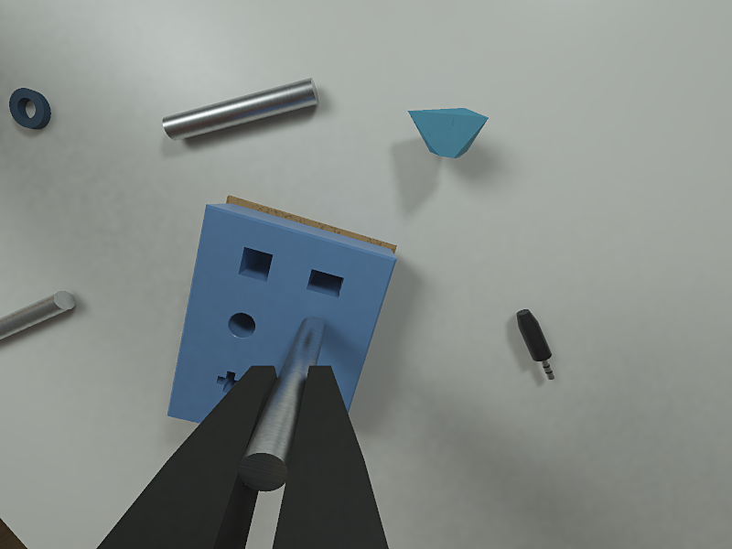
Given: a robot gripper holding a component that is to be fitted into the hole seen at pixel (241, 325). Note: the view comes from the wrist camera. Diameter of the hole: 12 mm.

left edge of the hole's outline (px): (228, 325)
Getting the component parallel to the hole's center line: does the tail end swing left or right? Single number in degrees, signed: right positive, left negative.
1
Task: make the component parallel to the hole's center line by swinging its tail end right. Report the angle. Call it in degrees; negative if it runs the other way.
1
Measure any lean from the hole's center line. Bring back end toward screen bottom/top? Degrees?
Toward screen top, 4°
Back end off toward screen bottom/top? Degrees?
Toward screen bottom, 4°
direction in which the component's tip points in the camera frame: [0.00, -0.29, 0.96]
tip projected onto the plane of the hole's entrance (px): (313, 325)
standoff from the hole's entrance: 2.4 mm
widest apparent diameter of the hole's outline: 27 px
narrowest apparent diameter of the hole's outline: 24 px
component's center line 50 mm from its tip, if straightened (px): (291, 389)
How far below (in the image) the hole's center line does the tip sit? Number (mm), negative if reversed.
0.3
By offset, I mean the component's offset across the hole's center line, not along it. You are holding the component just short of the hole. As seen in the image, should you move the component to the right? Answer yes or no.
No
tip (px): (313, 327)
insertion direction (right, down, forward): [-0.02, -0.22, 0.98]
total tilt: 4°
